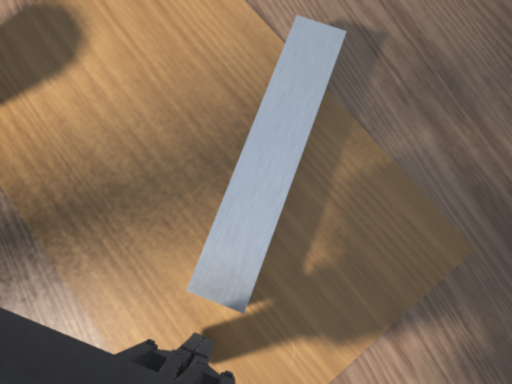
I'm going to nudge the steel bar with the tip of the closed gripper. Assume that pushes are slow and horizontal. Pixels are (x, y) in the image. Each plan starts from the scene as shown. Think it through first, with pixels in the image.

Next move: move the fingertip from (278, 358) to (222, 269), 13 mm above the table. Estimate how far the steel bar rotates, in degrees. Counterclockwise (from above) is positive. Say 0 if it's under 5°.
Center of mass: (271, 157)
Looking along the push, its line passes 71 mm left of the center of mass.
Pushing on the left turns it clockwise.
Answer: -14

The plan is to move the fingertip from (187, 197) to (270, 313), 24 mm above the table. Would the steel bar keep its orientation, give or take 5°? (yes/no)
Center of mass: (271, 157)
Looking along the push, its line passes 63 mm right of the center of mass.
Pushing on the right turns it counterclockwise.
Answer: no

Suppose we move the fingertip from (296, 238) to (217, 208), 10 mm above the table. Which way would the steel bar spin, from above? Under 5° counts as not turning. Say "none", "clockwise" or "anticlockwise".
Center of mass: (271, 157)
Looking along the push, its line passes 46 mm left of the center of mass.
Pushing on the left turns it clockwise.
Answer: clockwise

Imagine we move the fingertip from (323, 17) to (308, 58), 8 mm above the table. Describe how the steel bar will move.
Center of mass: (271, 157)
The line of the push goes through the center of mass.
That leaves almost no lever to turn it.
Answer: It slides along with almost no turn.

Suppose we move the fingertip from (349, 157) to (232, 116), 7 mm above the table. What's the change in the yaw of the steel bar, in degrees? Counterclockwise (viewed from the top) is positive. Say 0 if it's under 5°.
Center of mass: (271, 157)
Looking along the push, its line passes 23 mm right of the center of mass.
Pushing on the right turns it counterclockwise.
Answer: 35
